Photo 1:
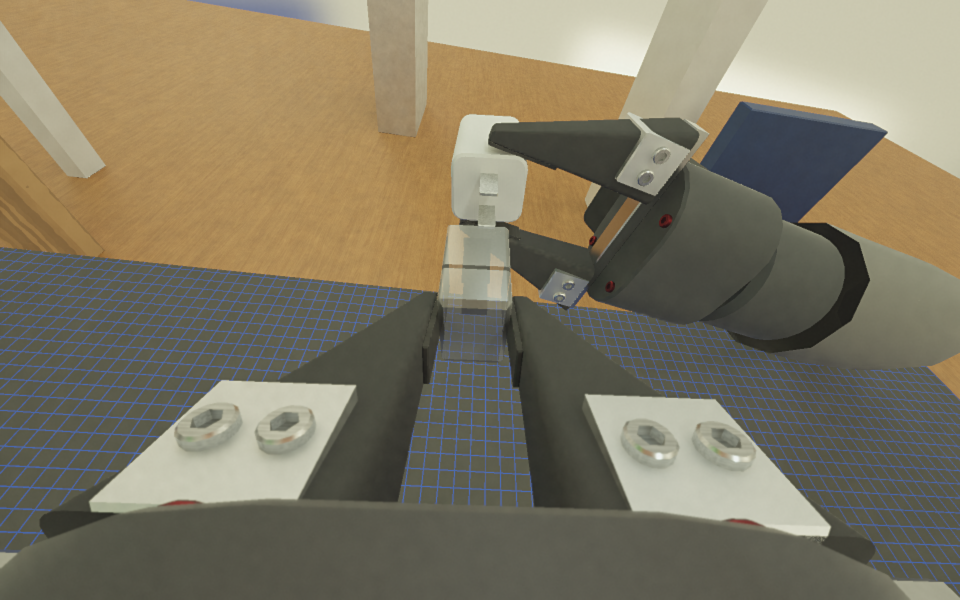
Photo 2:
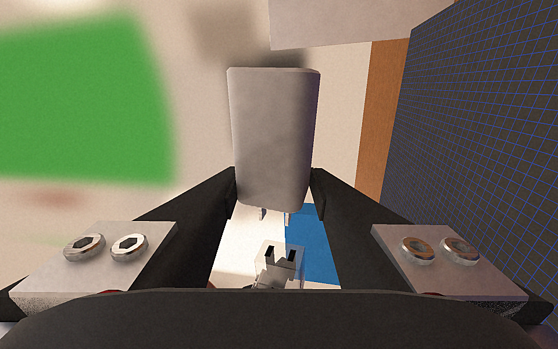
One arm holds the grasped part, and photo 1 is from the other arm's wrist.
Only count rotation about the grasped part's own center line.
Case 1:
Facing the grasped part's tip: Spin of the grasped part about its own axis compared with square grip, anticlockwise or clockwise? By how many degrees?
Anticlockwise, 16.8°
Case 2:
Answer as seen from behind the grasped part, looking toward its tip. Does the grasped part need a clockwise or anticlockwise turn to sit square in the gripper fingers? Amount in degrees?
Anticlockwise, 16.8°
